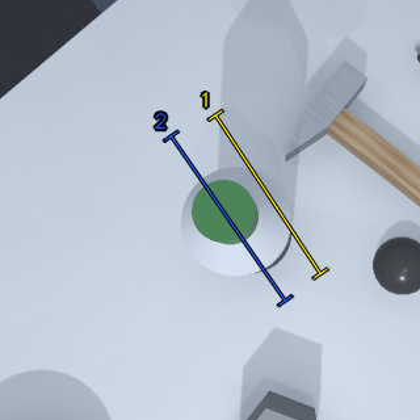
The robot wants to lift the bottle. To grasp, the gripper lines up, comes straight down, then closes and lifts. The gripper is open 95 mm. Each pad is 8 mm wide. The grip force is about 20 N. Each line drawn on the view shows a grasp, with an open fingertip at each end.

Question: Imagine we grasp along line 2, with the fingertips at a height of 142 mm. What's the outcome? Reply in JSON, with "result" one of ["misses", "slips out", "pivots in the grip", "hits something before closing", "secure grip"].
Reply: {"result": "secure grip"}
